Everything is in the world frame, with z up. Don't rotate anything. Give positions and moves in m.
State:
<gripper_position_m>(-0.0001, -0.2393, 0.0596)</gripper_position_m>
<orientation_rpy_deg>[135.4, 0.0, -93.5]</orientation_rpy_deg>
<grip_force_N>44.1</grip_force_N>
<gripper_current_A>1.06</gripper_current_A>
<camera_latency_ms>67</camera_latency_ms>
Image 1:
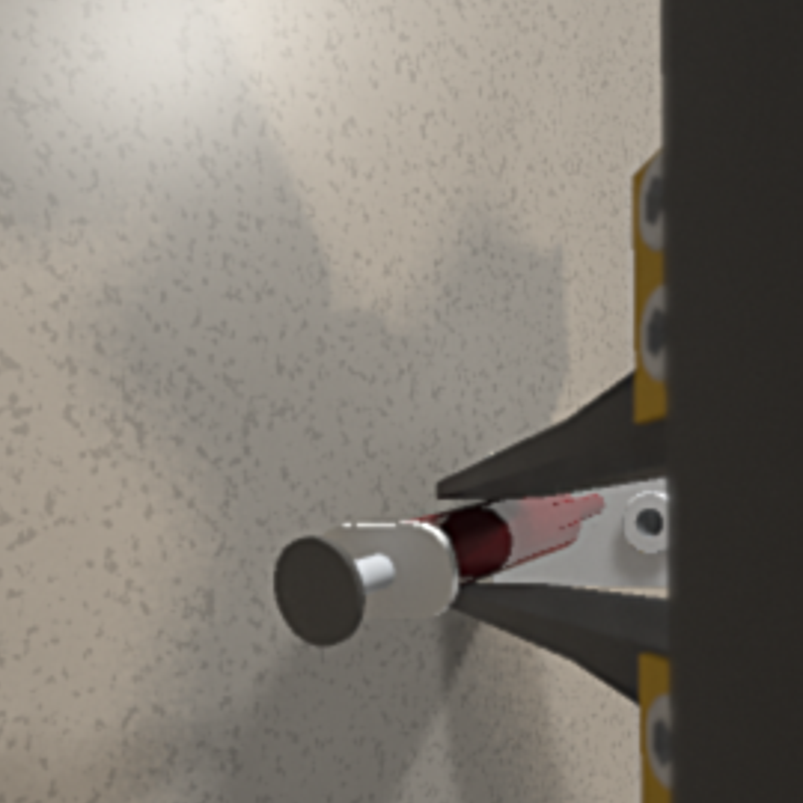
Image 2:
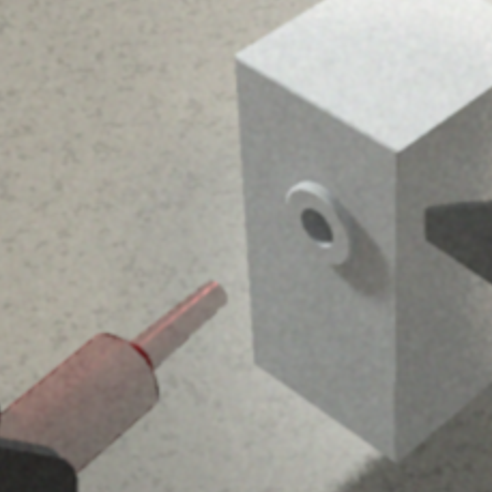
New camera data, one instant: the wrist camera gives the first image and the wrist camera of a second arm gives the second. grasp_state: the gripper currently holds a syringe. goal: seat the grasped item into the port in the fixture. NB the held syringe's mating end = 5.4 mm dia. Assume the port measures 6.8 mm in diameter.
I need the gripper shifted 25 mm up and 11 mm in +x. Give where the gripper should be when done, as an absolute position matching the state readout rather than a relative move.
(0.0109, -0.2393, 0.0846)
